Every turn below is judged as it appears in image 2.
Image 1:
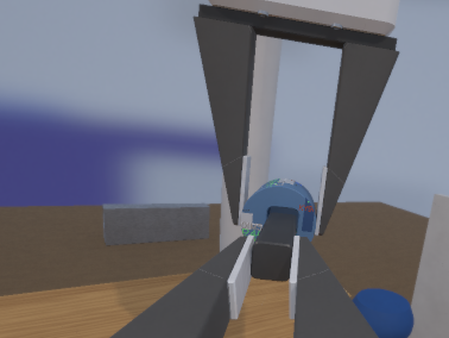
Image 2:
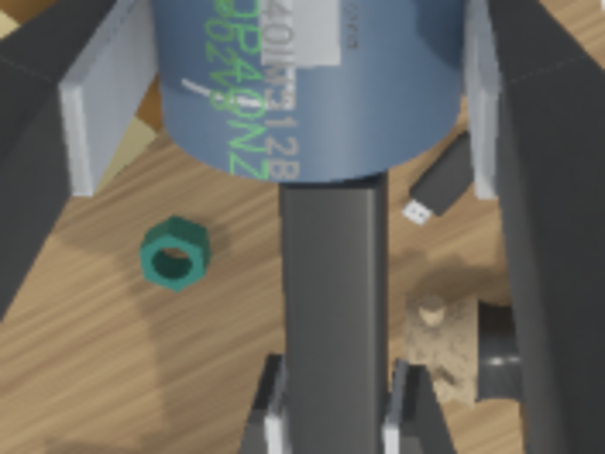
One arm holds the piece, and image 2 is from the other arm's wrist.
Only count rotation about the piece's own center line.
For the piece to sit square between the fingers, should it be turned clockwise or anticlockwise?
Clockwise
